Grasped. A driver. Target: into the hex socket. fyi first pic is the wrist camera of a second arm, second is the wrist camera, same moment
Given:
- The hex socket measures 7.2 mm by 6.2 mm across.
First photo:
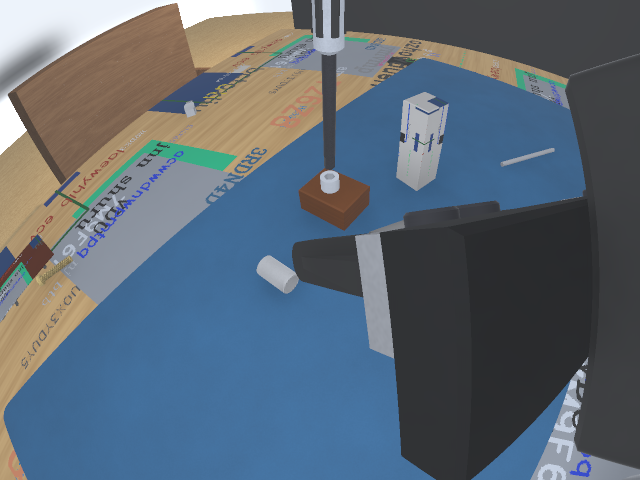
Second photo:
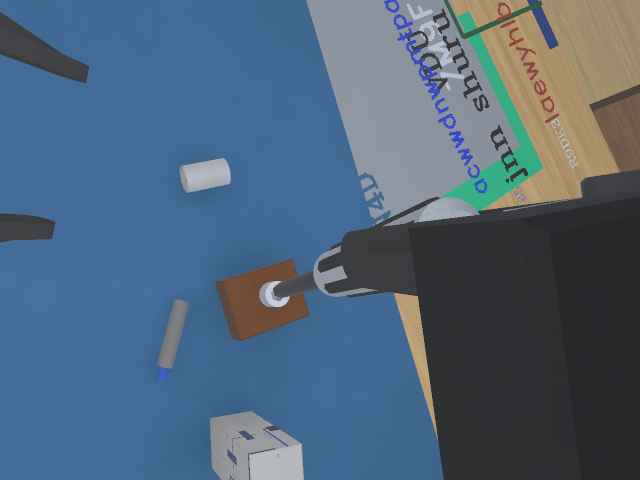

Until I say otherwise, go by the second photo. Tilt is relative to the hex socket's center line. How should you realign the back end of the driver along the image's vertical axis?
Tilt it down
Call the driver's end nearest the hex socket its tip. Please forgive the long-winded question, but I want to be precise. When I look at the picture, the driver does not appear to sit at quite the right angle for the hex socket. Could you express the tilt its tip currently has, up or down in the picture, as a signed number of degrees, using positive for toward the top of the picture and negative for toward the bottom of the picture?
-3°
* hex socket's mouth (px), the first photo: (329, 176)
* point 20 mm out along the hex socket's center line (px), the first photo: (327, 151)
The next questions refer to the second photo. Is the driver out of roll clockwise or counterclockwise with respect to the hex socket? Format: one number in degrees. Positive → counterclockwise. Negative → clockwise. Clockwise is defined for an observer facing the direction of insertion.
-6
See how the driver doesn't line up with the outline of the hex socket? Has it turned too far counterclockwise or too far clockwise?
clockwise
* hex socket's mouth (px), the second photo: (277, 293)
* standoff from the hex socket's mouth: 10.3 mm
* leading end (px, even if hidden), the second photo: (280, 290)
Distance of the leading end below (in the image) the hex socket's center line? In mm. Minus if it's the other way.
-1.4
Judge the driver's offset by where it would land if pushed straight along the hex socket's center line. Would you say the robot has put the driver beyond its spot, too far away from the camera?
No
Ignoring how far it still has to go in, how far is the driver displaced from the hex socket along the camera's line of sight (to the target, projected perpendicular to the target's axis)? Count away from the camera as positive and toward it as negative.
-2.6 mm
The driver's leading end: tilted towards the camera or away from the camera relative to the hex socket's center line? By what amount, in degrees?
8° away
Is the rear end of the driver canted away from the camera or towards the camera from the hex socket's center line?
towards
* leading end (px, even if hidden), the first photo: (329, 166)
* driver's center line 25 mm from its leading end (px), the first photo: (329, 135)
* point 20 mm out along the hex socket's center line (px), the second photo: (293, 292)
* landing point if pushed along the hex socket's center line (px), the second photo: (272, 291)
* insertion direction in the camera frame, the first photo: [0.08, 0.63, 0.77]
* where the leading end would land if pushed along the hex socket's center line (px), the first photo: (330, 179)
